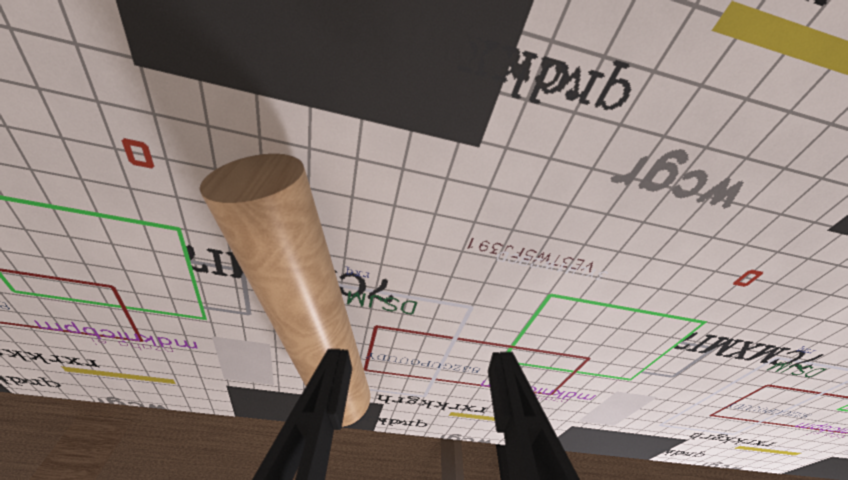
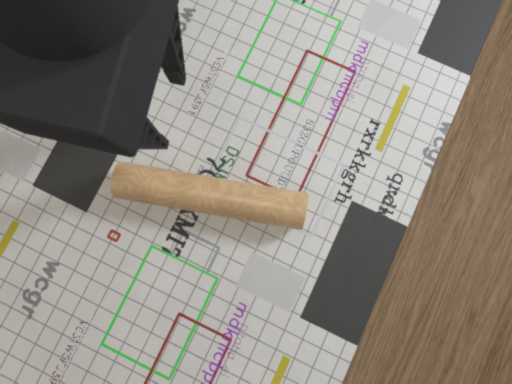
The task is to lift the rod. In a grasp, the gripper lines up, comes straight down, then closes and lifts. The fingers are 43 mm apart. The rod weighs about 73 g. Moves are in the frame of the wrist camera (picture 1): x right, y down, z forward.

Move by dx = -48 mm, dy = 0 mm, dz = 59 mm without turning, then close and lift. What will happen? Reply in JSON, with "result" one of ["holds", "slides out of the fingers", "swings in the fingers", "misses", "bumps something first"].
{"result": "holds"}

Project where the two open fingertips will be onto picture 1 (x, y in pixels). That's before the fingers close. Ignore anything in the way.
(277, 316) and (366, 318)

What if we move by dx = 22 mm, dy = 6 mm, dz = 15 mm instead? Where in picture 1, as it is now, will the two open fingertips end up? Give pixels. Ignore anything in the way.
(422, 362) and (543, 364)

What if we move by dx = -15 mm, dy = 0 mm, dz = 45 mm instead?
(339, 322) and (436, 324)

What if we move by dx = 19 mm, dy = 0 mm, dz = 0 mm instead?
(413, 358) and (552, 361)

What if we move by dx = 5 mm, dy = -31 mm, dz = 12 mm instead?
(372, 256) and (496, 258)
